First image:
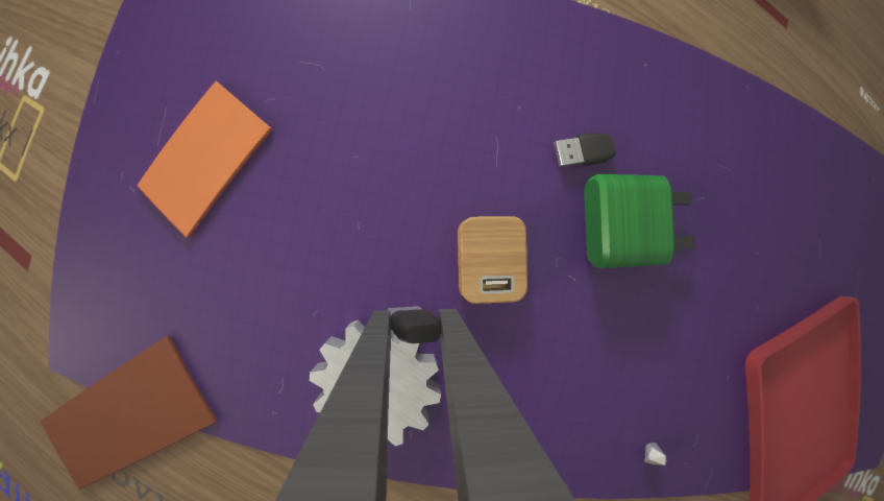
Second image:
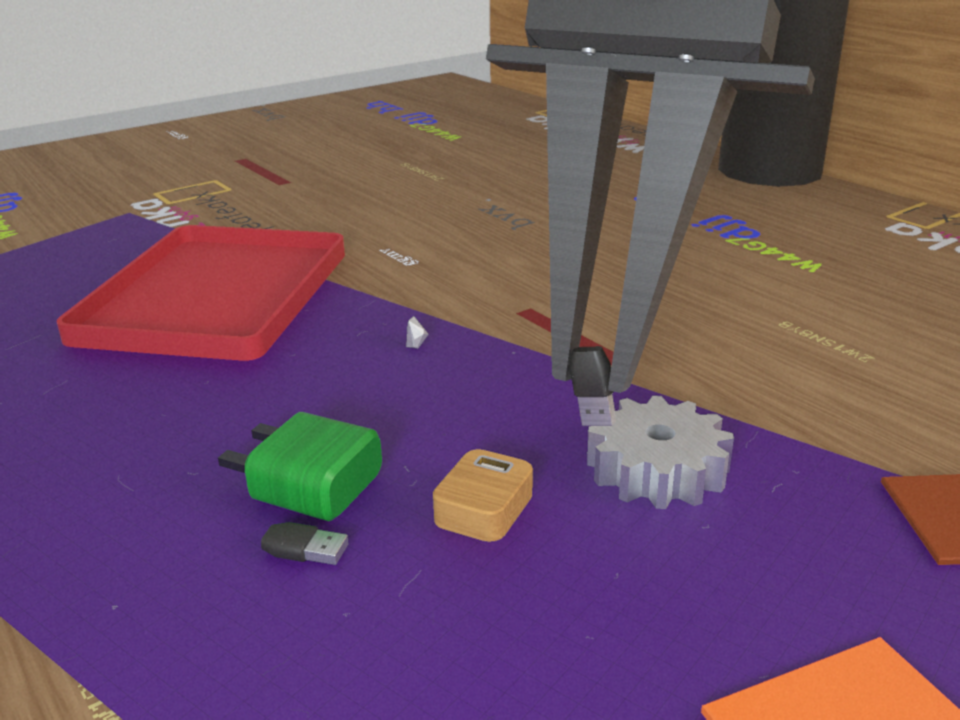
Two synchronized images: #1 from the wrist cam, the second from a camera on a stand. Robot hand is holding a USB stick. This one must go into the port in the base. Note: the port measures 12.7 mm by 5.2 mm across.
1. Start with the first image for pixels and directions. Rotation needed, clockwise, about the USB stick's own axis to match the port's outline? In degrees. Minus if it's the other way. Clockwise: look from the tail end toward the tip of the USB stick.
0

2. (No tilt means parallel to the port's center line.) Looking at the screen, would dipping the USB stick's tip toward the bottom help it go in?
Yes

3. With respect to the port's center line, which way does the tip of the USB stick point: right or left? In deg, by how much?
left, 13°

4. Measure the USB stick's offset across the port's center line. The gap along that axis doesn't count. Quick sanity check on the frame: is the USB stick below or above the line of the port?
Below

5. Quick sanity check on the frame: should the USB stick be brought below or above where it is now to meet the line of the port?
Above
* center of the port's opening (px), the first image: x=497, y=284
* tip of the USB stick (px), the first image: x=403, y=312
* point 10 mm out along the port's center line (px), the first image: x=501, y=286
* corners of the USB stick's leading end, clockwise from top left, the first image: x=387, y=308, x=419, y=306, x=419, y=317, x=387, y=319
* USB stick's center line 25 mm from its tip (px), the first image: x=420, y=330
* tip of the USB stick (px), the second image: x=599, y=423
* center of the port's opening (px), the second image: x=493, y=464
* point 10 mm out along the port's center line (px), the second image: x=493, y=442
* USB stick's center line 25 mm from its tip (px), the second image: x=589, y=360
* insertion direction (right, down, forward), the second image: [0.02, 0.88, 0.48]
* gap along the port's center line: 24.7 mm
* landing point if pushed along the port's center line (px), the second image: x=596, y=478
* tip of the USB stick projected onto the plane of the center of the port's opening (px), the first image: x=404, y=304
